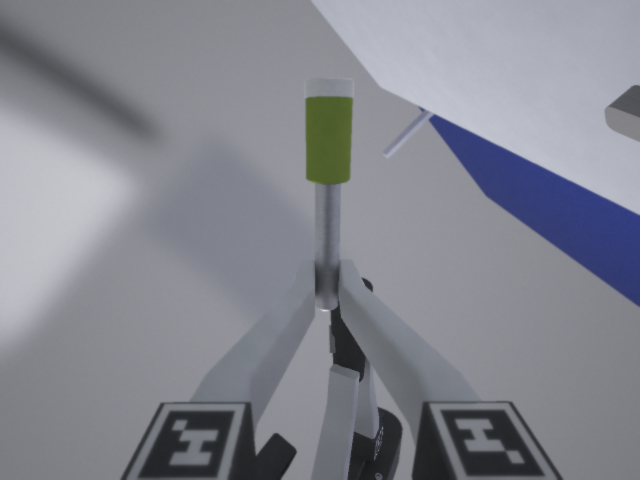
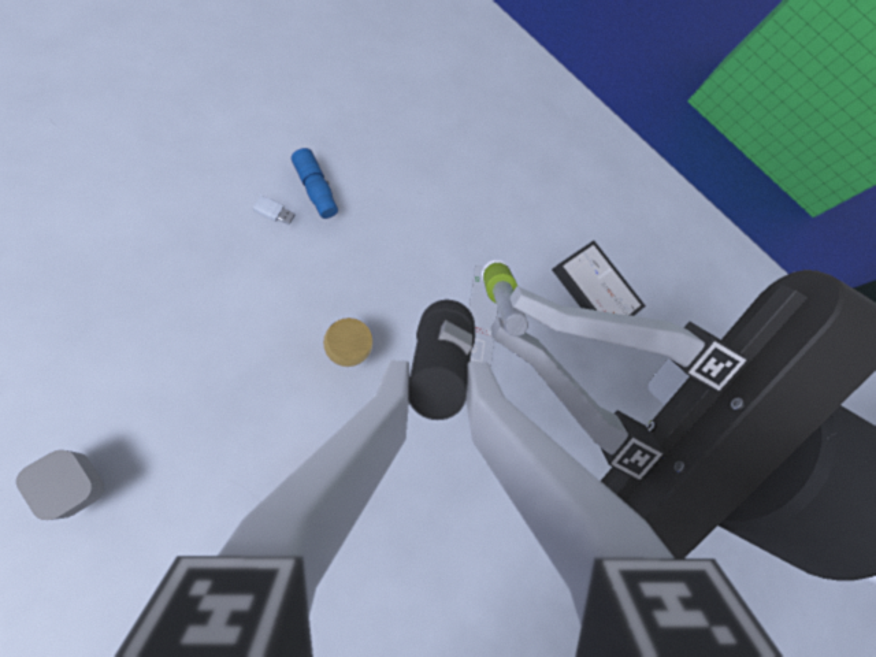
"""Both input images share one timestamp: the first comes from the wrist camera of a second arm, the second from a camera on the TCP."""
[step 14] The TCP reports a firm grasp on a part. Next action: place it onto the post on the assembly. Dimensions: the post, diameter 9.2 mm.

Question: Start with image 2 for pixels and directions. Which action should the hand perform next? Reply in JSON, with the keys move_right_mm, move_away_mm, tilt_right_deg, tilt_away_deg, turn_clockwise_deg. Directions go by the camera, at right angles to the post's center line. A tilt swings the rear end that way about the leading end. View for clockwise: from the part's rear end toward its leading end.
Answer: {"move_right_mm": 25.5, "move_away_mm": 6.6, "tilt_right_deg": 3, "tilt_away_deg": 1, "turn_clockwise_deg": 0}
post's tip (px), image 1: [326, 305]
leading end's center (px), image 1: [350, 285]
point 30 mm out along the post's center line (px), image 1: [325, 366]
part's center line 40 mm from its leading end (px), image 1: [349, 353]
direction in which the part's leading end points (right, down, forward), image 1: [-0.02, -0.92, -0.38]
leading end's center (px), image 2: [447, 325]
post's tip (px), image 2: [516, 326]
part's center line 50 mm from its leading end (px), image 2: [437, 388]
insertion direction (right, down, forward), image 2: [0.02, -0.36, 0.93]
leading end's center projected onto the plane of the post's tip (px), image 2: [447, 322]
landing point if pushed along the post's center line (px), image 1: [350, 279]

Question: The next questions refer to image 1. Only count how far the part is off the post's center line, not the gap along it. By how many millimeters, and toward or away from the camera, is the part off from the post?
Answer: 24.4 mm away from the camera.

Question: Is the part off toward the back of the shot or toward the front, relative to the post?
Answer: Toward the back
